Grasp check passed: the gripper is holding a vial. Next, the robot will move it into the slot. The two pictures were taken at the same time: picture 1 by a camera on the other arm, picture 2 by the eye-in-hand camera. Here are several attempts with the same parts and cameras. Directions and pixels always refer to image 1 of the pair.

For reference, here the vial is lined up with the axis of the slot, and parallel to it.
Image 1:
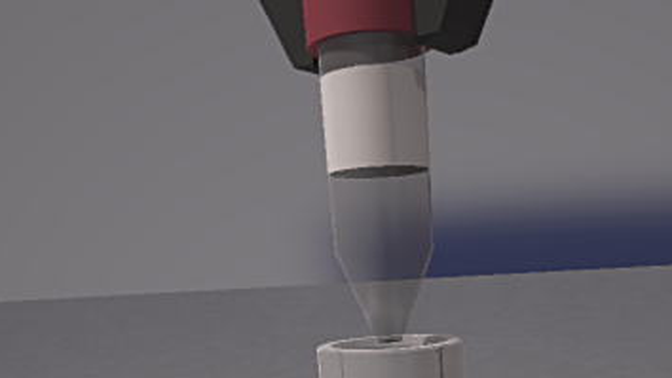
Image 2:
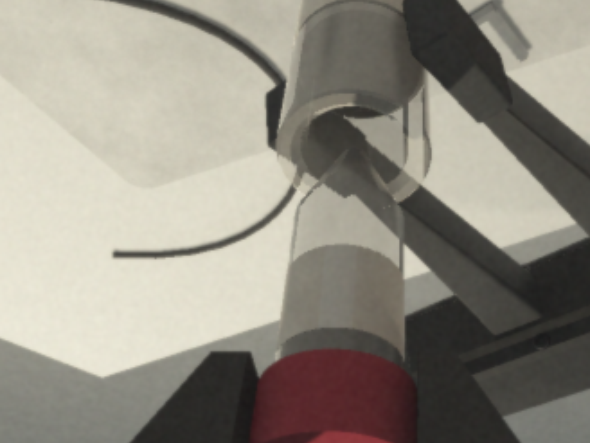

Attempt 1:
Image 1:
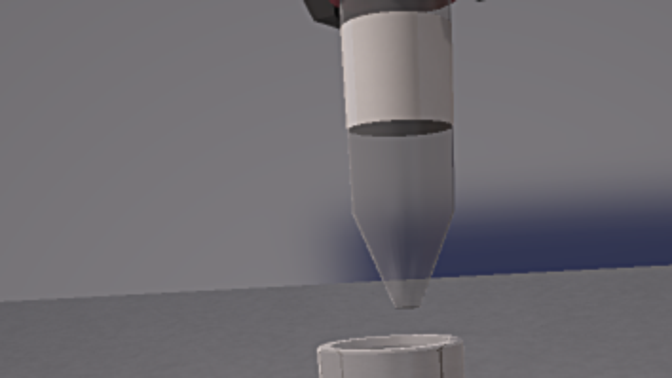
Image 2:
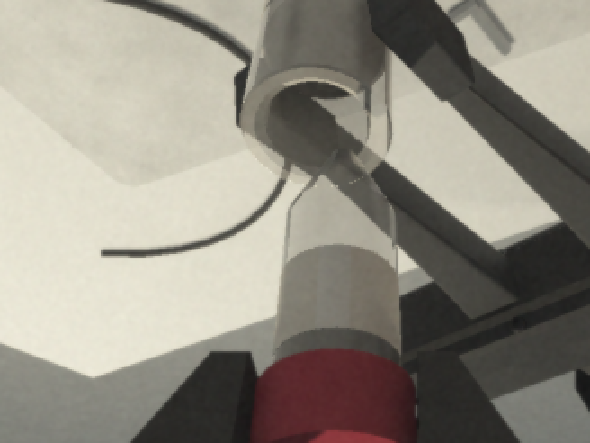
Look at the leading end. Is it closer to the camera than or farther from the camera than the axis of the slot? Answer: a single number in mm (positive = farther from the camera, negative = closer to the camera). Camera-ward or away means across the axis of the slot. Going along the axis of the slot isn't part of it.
-3
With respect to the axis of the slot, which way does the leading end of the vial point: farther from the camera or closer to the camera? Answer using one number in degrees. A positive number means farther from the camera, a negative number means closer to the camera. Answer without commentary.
+1
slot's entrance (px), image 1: (390, 342)

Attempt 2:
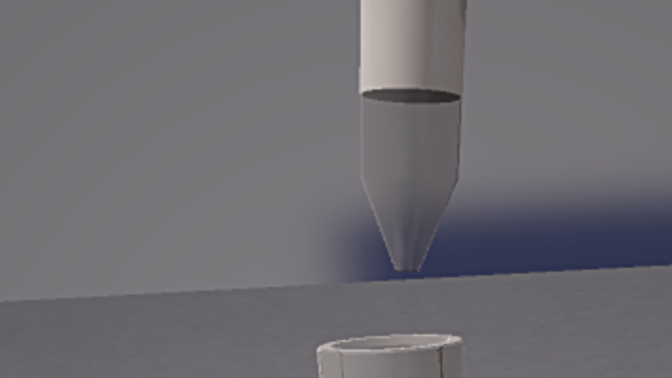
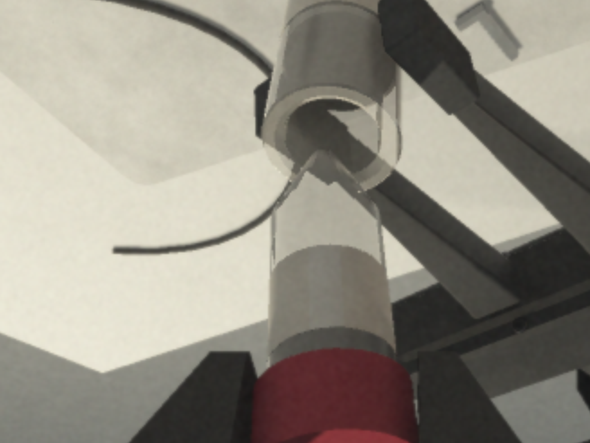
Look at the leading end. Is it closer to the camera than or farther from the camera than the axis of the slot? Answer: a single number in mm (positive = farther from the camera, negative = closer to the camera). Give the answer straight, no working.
+5
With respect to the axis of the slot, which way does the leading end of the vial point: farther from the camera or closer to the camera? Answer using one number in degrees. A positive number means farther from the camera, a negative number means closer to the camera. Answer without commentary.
+3
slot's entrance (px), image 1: (390, 342)

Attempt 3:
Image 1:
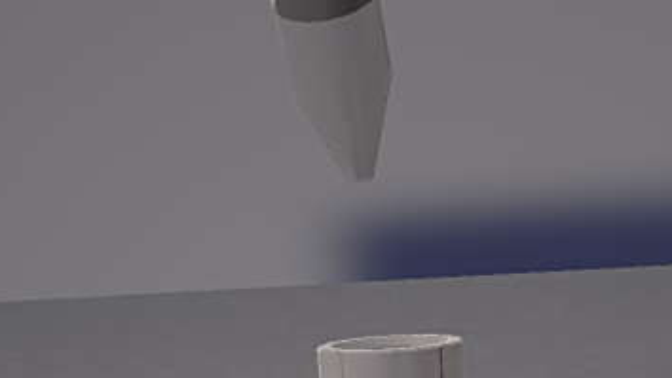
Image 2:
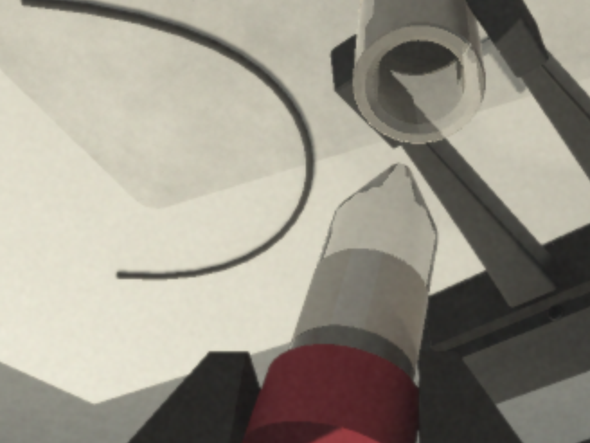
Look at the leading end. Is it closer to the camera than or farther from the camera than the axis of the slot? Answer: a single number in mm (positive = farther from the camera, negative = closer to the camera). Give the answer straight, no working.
+2
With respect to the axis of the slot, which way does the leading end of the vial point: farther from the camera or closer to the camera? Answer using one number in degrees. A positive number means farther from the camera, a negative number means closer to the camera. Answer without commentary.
-5
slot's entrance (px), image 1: (390, 342)
